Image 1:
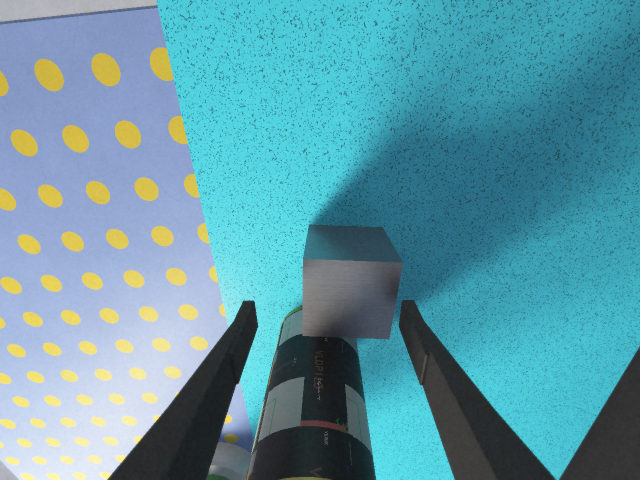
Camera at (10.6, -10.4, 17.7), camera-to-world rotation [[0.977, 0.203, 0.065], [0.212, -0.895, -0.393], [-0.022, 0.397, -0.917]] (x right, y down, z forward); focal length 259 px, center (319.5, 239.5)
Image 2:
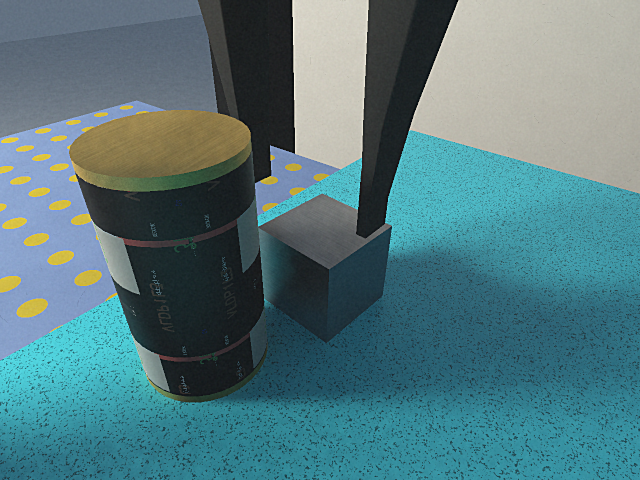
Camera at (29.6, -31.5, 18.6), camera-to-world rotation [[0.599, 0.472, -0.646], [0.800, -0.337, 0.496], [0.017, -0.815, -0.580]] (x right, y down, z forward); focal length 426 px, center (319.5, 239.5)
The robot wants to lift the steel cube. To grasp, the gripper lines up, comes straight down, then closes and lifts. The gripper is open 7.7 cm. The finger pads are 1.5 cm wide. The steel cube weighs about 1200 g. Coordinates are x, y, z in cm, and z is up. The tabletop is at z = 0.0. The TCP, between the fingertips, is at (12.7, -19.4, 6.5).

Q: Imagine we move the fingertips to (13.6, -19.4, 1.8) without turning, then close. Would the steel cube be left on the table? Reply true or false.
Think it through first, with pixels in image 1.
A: Open fingertips: (285, 272) and (394, 271)
Their height above the table: 1.8 cm
Way in: clear.
The fingers overlap it by 3.6 cm from their tips.
Width at the pads: 5.4 cm
Once gripped, the pads press on it head-on.
Weight: about 1200 g
Center of mass: (345, 277), 0.2 cm horizontally from the middle of where it's gripped
The pads can hold that.
Answer: false
